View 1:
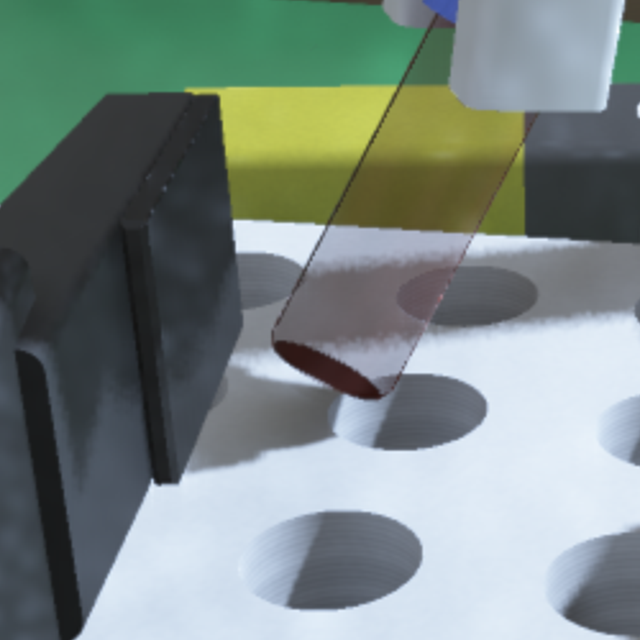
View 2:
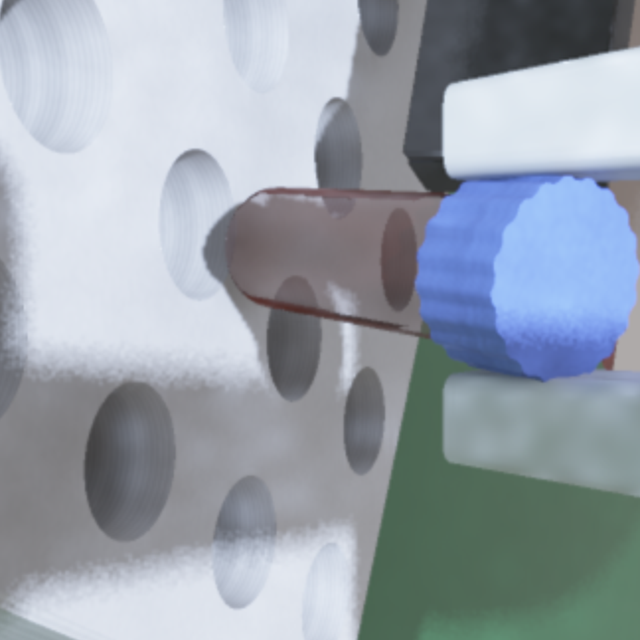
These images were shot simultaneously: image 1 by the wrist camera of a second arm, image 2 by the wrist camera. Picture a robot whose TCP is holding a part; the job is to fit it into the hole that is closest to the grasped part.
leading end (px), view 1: [327, 370]
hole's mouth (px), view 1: [407, 410]
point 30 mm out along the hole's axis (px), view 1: [389, 52]
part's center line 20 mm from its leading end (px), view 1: [444, 146]
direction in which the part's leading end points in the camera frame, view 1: [-0.47, 0.87, 0.11]
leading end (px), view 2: [272, 247]
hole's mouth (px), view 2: [199, 225]
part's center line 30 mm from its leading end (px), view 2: [498, 273]
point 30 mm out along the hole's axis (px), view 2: [545, 226]
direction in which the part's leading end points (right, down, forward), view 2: [-0.59, -0.19, 0.78]
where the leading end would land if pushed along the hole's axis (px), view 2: [233, 246]
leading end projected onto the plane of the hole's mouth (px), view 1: [330, 414]
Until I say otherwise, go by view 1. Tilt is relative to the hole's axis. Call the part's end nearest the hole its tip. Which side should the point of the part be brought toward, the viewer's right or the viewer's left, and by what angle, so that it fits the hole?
The viewer's right, 30.1°
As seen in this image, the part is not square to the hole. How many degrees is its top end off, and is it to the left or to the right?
30.1 degrees, to the right
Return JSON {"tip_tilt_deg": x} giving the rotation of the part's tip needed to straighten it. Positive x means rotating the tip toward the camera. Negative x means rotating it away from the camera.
{"tip_tilt_deg": -11.7}
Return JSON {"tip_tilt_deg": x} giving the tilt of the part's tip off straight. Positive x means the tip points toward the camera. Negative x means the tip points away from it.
{"tip_tilt_deg": 11.7}
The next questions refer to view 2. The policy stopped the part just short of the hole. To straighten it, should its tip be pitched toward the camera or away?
Its tip should be pitched toward the camera.
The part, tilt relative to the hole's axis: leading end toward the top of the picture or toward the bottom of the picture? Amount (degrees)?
up, 2.8 degrees
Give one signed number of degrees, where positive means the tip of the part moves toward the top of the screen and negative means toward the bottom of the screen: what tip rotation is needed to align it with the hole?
-2.8
